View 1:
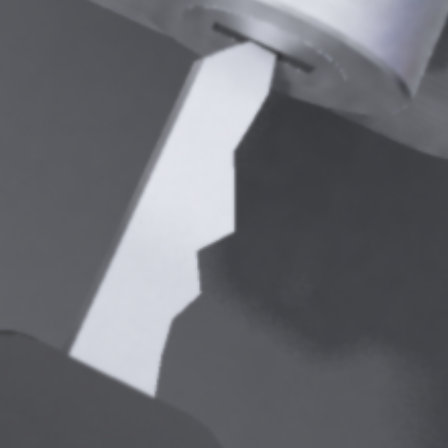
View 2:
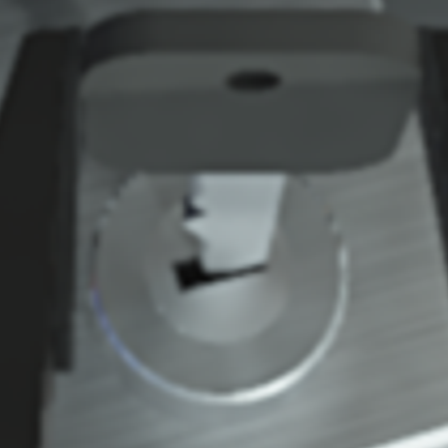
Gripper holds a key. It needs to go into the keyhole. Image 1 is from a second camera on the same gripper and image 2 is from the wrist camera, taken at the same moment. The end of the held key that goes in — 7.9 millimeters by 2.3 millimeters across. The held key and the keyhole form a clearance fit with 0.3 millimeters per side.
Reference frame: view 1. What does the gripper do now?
Turn the key 15° counterclockwise, as seen from its tail end. Shift the key 0.6 mm to the near side. Then push it straight in.
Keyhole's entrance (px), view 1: (262, 47)
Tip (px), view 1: (257, 49)
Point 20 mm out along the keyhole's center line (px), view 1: (158, 280)
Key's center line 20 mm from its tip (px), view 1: (153, 280)
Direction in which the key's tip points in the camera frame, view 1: [0.44, -0.88, 0.21]
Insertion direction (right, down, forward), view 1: [0.44, -0.88, 0.21]
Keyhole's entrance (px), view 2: (218, 266)
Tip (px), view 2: (219, 258)
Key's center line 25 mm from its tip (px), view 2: (234, 166)
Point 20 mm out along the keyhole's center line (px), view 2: (230, 195)
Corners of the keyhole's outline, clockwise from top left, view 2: (170, 263), (257, 239), (267, 269), (179, 294)
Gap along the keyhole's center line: 0.2 mm
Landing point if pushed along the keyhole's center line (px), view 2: (219, 259)
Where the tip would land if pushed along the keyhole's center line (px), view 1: (258, 48)
